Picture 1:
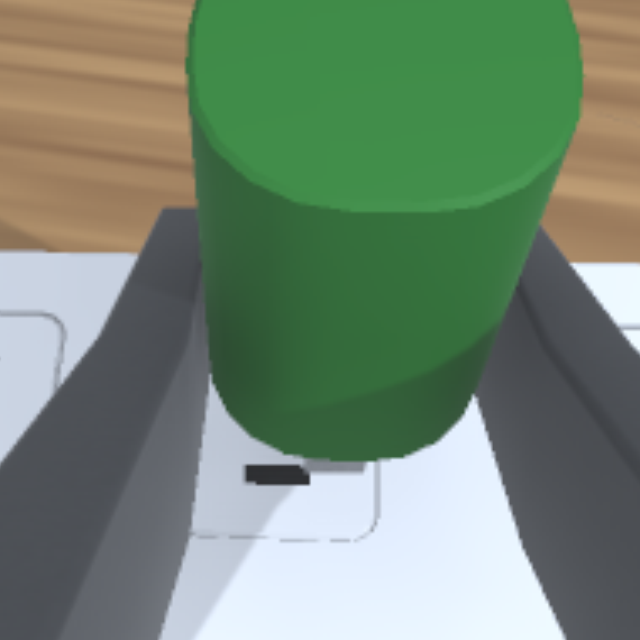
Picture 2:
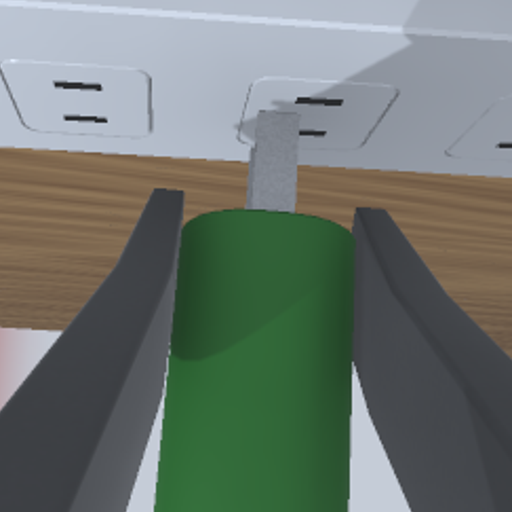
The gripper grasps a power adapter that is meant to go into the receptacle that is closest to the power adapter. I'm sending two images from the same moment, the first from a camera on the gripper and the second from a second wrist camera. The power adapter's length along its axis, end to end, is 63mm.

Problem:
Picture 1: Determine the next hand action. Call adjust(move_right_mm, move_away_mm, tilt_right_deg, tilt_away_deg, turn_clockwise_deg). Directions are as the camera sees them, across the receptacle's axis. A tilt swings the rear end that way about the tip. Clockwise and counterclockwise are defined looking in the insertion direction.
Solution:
adjust(-6.1, 0.3, -2, 5, 1)
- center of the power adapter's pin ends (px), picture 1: (334, 412)
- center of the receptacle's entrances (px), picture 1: (279, 422)
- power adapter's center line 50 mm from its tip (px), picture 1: (369, 157)
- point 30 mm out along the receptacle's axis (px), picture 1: (270, 274)
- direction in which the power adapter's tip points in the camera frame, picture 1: [0.00, 0.46, 0.89]
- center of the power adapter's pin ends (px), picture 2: (273, 132)
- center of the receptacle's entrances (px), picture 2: (311, 117)
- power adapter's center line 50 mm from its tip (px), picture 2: (253, 456)
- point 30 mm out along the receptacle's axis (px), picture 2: (309, 303)
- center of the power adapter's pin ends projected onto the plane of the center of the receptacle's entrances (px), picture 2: (274, 115)
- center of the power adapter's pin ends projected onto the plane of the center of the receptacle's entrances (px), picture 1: (333, 424)
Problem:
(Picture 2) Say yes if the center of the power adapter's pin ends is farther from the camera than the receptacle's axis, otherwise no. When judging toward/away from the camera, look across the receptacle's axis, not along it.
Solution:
no
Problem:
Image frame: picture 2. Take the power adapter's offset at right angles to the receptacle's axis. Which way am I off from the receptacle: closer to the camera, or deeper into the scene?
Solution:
Closer to the camera.
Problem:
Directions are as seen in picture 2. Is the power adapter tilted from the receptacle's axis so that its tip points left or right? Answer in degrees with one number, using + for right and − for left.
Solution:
1.8
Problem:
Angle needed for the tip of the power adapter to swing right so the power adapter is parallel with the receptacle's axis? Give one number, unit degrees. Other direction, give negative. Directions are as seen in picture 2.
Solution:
-1.8
